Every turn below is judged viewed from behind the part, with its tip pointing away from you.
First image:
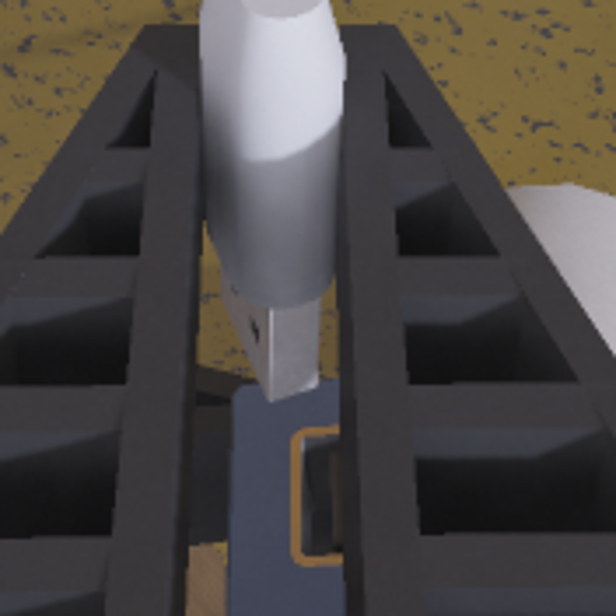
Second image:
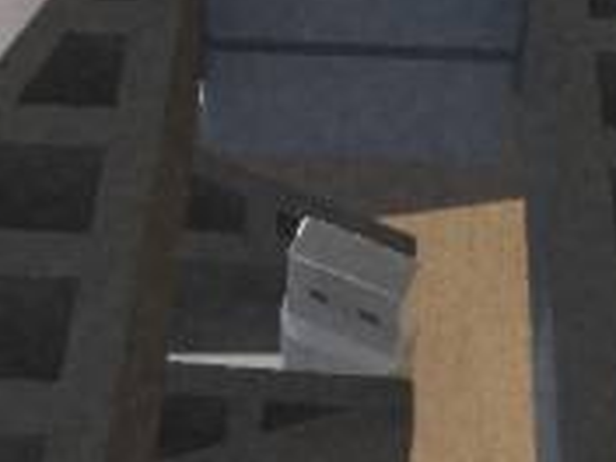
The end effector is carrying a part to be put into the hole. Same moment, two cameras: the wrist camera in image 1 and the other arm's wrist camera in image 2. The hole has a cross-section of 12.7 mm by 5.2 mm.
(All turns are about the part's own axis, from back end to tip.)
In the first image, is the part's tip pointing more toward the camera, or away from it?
away
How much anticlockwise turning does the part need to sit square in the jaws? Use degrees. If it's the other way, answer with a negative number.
-21
